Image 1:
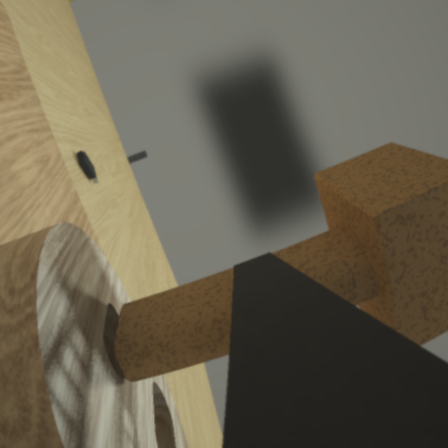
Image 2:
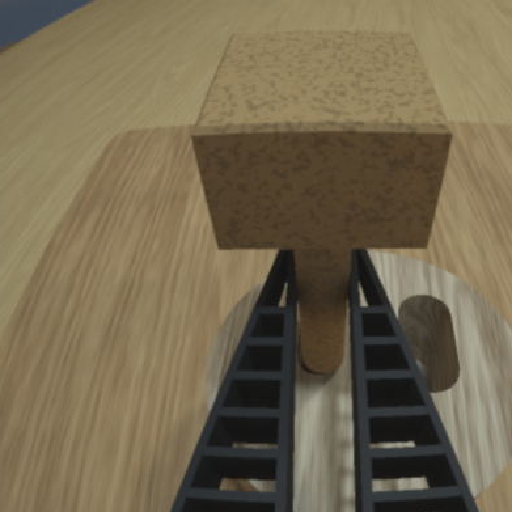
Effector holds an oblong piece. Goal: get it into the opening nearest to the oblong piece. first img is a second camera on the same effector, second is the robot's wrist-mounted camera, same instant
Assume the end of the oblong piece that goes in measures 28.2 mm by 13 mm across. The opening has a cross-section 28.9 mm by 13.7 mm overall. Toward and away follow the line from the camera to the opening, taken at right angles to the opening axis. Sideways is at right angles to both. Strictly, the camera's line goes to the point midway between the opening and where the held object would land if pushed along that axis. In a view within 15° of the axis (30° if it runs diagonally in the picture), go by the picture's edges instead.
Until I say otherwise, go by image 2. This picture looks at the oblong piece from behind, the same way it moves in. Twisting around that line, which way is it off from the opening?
Counterclockwise.
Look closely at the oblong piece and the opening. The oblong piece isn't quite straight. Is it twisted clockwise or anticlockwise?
anticlockwise
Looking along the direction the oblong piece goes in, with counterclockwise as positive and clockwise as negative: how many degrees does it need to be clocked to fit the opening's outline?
-3°
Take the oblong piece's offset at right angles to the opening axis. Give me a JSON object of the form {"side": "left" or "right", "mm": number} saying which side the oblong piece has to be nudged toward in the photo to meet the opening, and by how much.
{"side": "left", "mm": 1}
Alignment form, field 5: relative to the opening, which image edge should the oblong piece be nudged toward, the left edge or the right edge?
Left edge
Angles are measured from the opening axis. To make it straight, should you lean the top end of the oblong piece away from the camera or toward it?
away
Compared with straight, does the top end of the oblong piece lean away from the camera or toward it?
toward
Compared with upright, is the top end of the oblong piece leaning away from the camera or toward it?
toward
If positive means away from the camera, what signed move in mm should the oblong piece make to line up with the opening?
+1 mm
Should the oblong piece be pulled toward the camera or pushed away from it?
pushed
